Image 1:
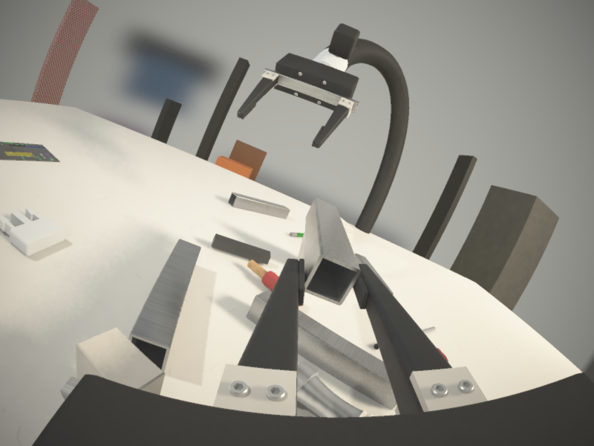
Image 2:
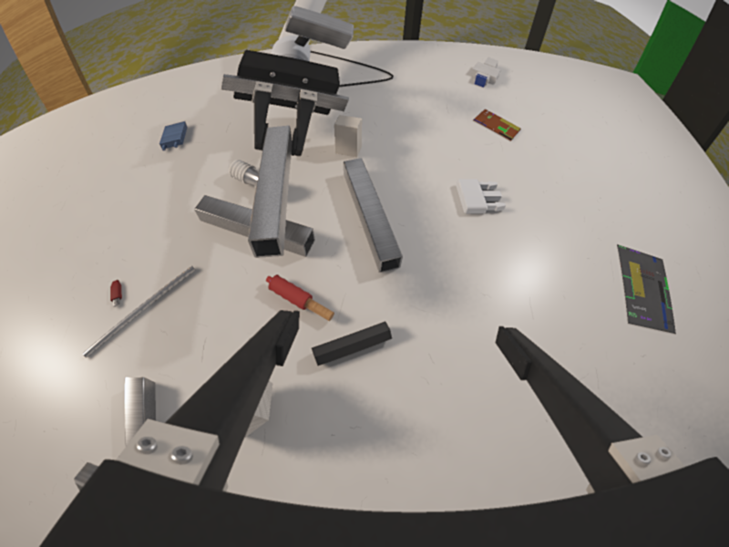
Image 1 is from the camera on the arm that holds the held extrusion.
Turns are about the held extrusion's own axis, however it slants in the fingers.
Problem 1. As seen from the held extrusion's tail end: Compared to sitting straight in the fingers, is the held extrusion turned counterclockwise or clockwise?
clockwise
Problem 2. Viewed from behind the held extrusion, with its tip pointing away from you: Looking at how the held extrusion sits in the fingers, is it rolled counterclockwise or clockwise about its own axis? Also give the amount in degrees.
clockwise, 19 deg
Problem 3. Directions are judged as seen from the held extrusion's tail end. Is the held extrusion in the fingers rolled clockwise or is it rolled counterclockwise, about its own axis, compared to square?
clockwise
